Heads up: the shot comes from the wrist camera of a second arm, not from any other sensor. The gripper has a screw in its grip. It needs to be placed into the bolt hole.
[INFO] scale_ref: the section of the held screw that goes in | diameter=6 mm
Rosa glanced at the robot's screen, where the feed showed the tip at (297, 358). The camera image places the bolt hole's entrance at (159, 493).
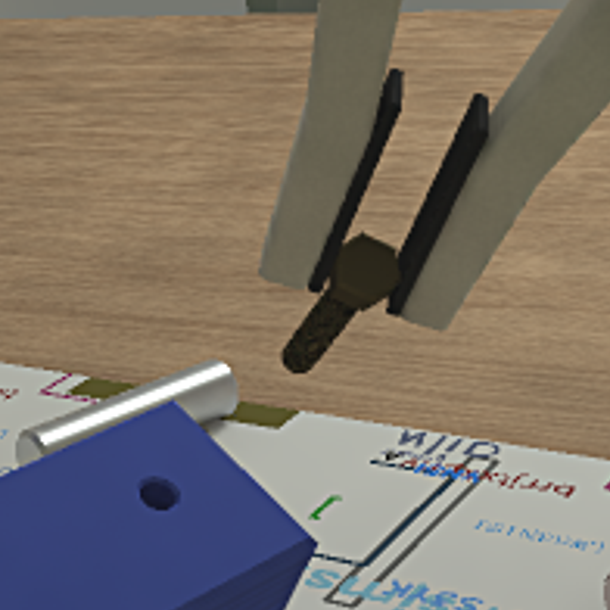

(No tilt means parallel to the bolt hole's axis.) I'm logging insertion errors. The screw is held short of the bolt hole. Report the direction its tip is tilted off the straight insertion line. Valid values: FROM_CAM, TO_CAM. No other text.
FROM_CAM

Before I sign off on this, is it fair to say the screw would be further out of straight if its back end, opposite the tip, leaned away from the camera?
No
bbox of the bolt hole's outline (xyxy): [140, 479, 177, 507]
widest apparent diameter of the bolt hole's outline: 37 px
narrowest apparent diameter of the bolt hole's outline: 26 px
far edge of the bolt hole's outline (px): (164, 481)
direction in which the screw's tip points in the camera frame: [-0.07, 0.19, 0.98]
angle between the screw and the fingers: 30°
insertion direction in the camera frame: [-0.20, 0.64, 0.74]
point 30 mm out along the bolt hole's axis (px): (203, 379)
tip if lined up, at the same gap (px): (221, 332)
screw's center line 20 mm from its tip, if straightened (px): (337, 267)
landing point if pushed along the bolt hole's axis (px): (227, 516)
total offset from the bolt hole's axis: 13.7 mm
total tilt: 31°
